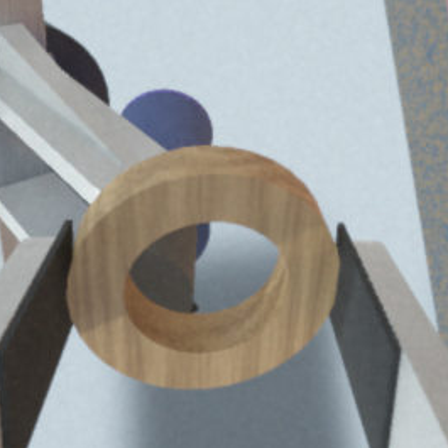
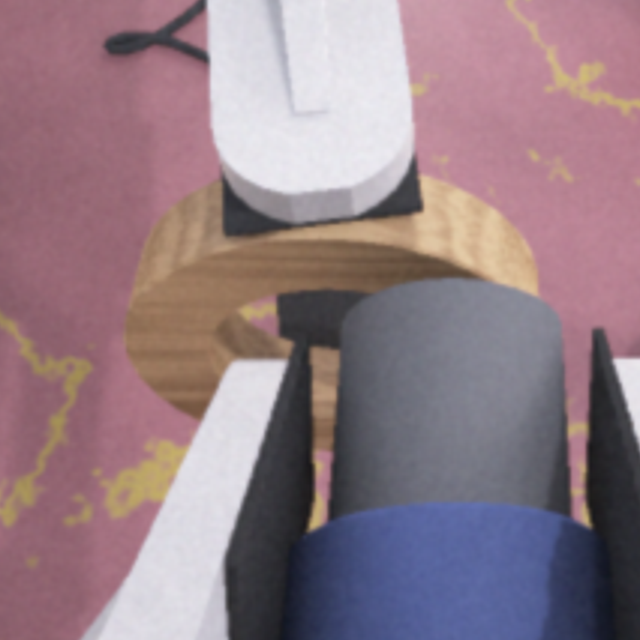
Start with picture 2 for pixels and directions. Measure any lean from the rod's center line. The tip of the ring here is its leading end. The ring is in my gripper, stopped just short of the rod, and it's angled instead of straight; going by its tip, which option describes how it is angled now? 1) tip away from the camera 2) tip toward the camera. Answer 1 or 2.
2
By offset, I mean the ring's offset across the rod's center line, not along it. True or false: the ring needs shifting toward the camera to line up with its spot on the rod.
True
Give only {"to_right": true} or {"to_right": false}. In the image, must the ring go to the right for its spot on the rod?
{"to_right": true}
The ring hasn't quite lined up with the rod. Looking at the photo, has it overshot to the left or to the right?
It has overshot to the left.
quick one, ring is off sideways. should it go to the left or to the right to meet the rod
to the right
